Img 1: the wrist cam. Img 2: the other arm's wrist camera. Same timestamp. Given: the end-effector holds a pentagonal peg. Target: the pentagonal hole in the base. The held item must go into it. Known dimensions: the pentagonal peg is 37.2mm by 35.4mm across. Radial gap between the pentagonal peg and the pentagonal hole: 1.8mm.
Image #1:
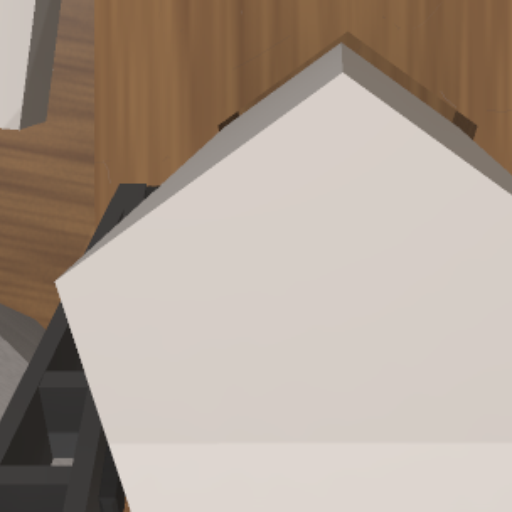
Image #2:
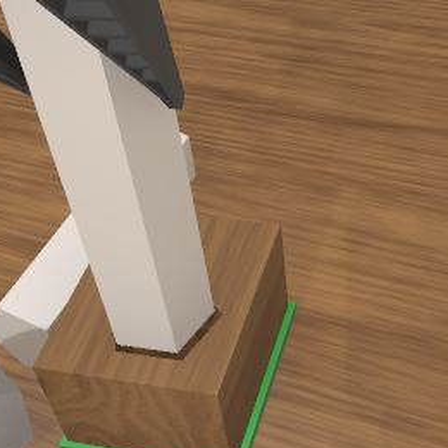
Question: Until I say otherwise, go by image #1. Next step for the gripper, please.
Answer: It's lined up and straight, so push it straight in.
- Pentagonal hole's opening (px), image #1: [347, 168]
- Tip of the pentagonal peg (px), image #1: [341, 165]
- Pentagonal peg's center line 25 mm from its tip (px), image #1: [341, 183]
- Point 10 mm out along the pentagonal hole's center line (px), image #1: [347, 174]
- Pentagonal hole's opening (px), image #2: [164, 320]
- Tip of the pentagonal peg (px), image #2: [161, 316]
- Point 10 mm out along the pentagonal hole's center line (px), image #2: [159, 300]
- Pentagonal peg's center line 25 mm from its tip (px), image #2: [147, 265]
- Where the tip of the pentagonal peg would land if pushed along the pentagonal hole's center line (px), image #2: [162, 318]
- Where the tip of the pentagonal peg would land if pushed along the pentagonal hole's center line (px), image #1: [341, 165]
